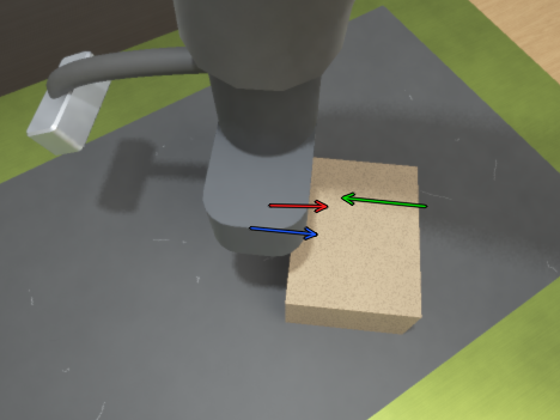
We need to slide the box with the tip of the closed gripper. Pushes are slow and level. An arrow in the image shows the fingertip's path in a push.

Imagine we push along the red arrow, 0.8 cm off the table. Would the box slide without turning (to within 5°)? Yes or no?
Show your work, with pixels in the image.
The push goes from [270, 205] to [325, 206].
In the image, it goes mostly right.
The center of mass is at [351, 244]. Projected to the push's height, it's at [348, 254].
The push's line passes above the center of mass.
Pushing right, above the center of mass, turns it clockwise.
Answer: No
